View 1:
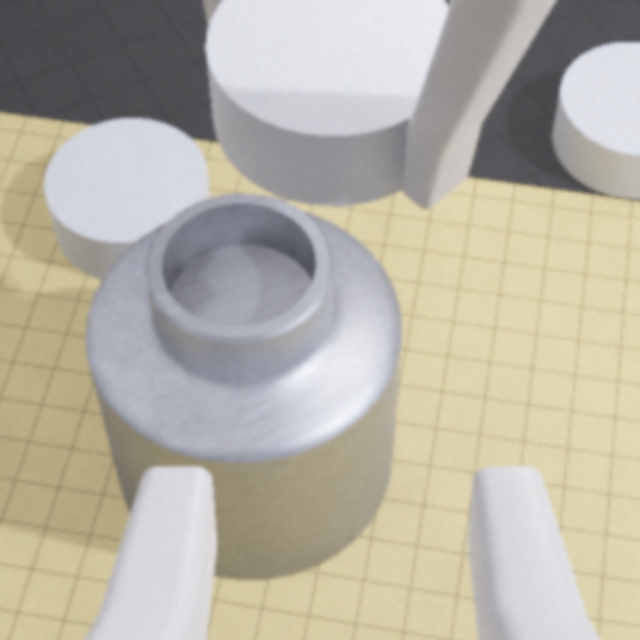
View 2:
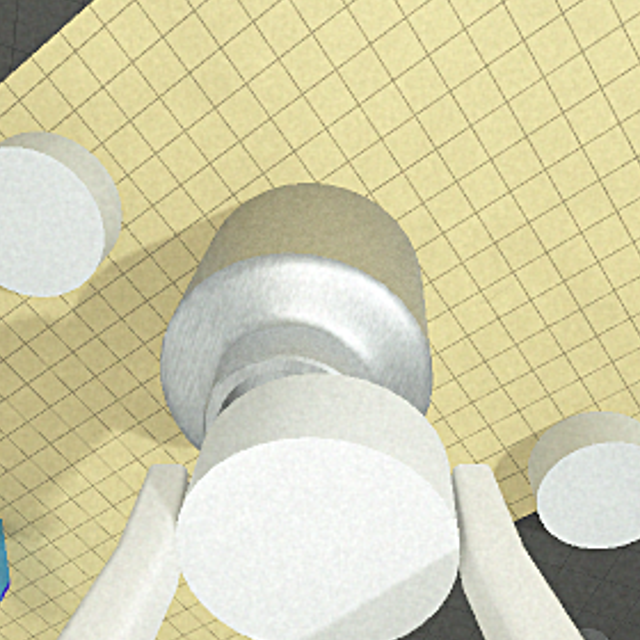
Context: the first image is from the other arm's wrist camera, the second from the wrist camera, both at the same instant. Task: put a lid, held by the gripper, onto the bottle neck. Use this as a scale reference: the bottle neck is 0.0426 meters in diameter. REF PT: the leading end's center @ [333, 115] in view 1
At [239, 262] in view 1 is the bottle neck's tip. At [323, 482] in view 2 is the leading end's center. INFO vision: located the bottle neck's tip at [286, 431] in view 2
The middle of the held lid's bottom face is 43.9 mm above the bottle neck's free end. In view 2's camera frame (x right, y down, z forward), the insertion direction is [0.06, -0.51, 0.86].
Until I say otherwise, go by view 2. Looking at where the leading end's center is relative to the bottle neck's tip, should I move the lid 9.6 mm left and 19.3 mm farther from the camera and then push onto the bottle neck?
Yes. It's already straight, so go ahead.

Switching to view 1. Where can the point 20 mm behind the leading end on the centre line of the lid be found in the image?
[333, 42]

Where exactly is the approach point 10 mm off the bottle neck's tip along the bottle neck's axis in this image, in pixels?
[236, 235]

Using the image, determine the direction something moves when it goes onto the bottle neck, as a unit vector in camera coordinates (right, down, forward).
[-0.01, 0.57, 0.82]

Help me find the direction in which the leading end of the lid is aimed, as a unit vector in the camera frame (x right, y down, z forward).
[-0.01, 0.56, 0.83]

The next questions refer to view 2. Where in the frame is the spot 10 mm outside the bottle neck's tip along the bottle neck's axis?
[282, 454]

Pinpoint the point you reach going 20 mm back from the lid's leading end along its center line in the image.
[316, 553]

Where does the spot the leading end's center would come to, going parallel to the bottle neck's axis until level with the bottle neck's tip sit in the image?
[334, 370]

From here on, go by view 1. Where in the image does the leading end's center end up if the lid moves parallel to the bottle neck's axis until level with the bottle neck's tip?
[332, 249]

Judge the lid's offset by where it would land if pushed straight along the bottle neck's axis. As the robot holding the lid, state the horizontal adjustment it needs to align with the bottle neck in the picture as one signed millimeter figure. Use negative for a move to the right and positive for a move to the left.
+21.3 mm

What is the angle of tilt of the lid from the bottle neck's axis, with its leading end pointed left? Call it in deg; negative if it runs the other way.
0
